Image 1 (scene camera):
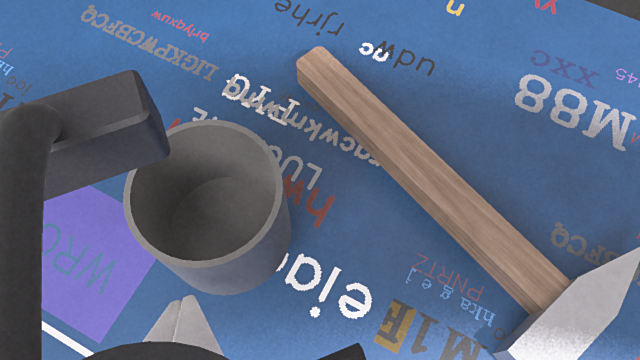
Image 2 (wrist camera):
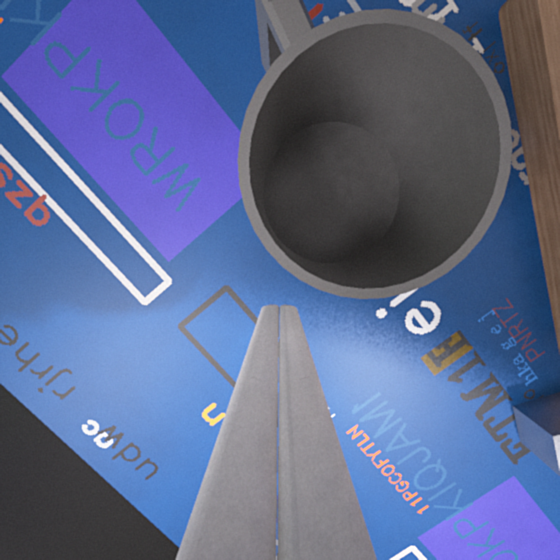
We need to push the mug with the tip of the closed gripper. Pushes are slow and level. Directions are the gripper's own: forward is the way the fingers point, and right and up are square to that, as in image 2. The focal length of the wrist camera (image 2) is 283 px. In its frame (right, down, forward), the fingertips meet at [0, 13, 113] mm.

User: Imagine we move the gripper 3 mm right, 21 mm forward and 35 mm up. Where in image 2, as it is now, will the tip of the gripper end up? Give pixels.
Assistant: [289, 208]

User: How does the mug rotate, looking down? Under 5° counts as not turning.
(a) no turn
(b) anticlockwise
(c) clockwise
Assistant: c
